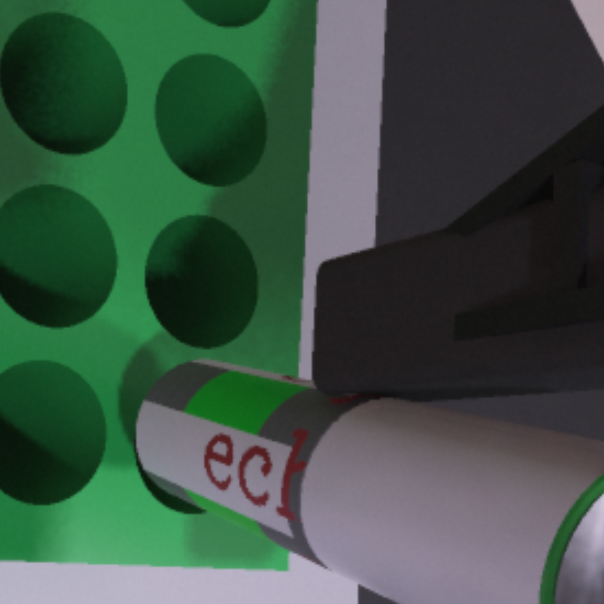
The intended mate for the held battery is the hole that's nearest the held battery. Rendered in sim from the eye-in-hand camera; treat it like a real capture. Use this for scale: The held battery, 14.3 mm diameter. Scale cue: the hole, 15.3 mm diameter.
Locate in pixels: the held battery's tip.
[197, 428]

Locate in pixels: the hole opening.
[193, 446]

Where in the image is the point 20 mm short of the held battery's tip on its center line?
[316, 469]

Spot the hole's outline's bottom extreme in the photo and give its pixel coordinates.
[196, 514]

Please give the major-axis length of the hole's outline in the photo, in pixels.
136

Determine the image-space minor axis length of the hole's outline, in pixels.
115

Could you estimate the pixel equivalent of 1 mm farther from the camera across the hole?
7.5

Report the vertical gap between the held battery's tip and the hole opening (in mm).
9.3

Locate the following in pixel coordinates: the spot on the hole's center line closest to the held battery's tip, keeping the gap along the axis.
[242, 445]

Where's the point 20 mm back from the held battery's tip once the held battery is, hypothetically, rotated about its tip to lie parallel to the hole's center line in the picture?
[328, 421]

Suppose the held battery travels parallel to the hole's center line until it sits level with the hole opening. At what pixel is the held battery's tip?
[150, 430]

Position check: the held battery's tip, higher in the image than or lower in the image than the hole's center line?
higher

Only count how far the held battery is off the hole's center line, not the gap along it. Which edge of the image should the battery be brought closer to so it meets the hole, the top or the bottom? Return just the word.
bottom

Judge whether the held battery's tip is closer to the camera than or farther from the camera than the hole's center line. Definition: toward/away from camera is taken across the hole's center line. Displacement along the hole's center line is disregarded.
closer

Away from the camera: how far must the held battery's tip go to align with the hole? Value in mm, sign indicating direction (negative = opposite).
5.5

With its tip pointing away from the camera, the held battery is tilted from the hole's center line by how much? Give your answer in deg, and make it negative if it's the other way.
3

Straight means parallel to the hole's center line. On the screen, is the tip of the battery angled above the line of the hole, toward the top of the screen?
Yes
